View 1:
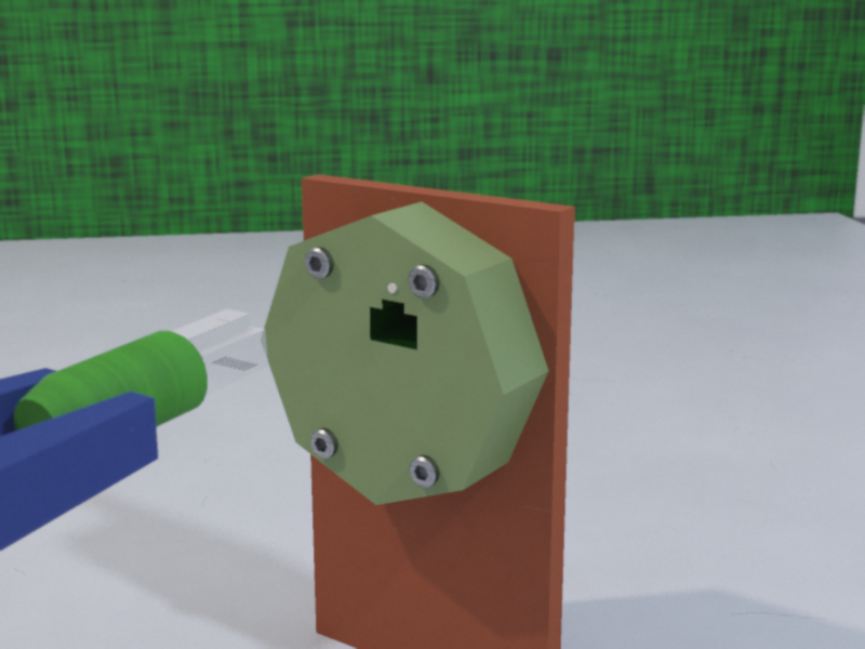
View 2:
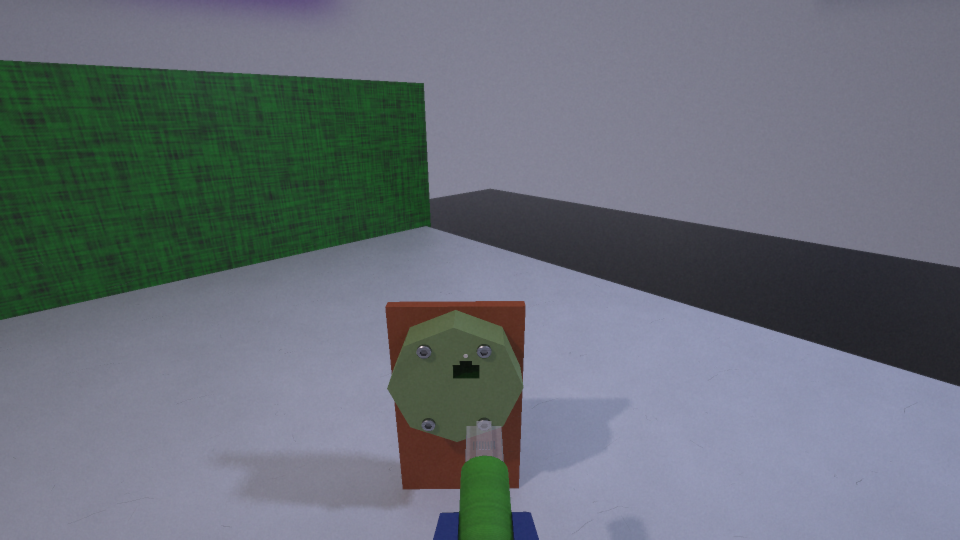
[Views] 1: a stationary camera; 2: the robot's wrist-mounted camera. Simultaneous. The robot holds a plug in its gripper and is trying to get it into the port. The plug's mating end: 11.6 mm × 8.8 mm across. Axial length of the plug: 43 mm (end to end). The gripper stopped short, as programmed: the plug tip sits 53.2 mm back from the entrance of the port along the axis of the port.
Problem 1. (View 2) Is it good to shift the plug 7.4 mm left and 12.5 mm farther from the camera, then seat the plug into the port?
Not yet. Tilt the plug's rear end 3° closer to the camera, pivoting on its leading end. Then make that move, and slide it straight in.

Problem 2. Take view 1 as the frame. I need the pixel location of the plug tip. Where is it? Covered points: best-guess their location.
(242, 341)

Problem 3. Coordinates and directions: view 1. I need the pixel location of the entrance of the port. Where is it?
(393, 328)

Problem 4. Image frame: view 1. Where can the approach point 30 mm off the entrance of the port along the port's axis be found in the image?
(299, 365)

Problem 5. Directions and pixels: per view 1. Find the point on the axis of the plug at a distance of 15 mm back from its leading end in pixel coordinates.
(177, 369)

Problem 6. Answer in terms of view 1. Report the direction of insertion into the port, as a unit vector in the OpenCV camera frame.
[0.58, -0.24, 0.78]

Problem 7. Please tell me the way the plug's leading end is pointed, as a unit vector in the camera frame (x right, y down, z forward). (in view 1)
[0.57, -0.29, 0.77]

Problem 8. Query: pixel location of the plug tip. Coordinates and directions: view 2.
(483, 432)

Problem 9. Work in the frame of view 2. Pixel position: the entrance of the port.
(466, 371)

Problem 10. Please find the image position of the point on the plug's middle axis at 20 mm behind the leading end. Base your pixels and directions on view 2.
(484, 485)

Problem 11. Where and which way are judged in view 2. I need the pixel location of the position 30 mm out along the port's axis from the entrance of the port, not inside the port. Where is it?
(464, 415)

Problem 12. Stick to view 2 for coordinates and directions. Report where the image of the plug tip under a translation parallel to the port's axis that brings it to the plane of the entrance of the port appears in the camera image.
(482, 348)

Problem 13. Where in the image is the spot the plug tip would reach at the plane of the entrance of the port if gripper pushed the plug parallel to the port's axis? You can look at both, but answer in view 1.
(423, 276)

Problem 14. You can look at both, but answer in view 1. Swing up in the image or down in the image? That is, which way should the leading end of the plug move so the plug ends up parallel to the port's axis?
Down
